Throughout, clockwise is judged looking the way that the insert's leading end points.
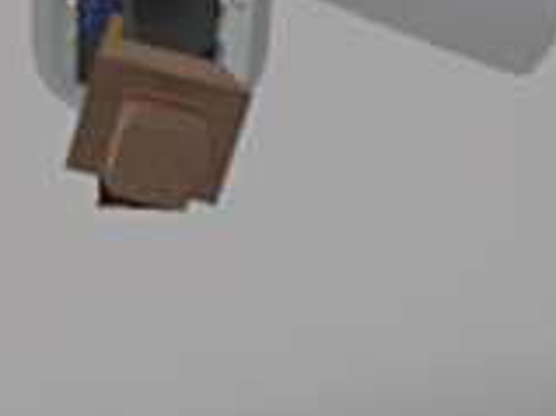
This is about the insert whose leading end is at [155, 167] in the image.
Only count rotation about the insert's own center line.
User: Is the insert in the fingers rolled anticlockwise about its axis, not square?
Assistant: Yes

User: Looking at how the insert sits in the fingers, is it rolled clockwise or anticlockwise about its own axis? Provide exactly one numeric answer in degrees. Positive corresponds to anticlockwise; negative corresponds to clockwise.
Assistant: 13
